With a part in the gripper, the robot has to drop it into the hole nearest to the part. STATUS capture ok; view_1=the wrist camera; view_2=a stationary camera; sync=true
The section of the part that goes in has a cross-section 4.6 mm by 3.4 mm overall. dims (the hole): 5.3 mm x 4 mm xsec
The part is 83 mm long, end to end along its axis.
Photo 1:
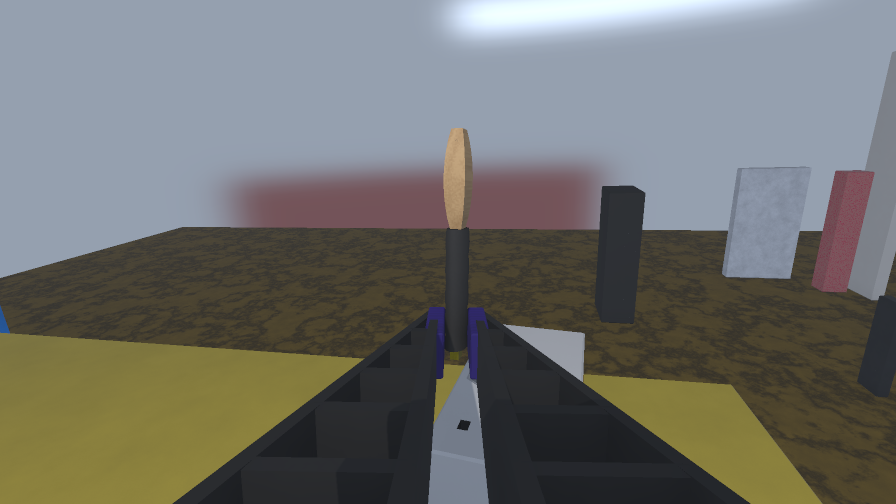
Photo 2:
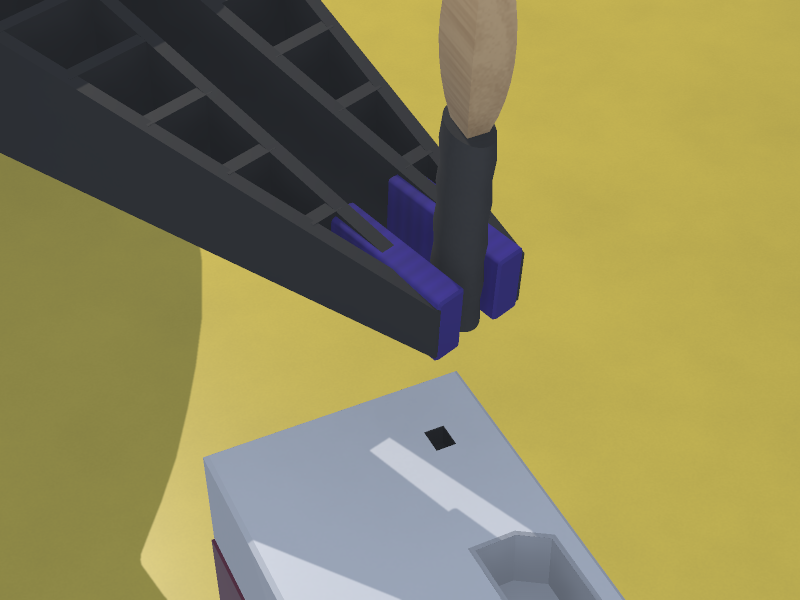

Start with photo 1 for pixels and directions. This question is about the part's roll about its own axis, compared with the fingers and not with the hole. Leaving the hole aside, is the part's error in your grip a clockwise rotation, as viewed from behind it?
Yes
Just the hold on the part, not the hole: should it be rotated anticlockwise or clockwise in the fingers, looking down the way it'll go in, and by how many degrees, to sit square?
Anticlockwise, 17°
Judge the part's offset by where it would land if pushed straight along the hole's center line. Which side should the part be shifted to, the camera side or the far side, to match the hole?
The camera side, 0.8 mm.
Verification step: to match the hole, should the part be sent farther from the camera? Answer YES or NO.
NO
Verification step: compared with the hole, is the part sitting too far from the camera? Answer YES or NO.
YES
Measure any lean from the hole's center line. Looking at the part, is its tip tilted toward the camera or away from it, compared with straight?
toward
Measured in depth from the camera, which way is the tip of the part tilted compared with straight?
Toward the camera
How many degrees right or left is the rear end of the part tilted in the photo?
3° right.
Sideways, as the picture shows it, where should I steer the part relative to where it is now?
Further right
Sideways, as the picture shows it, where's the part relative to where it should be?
Too far left
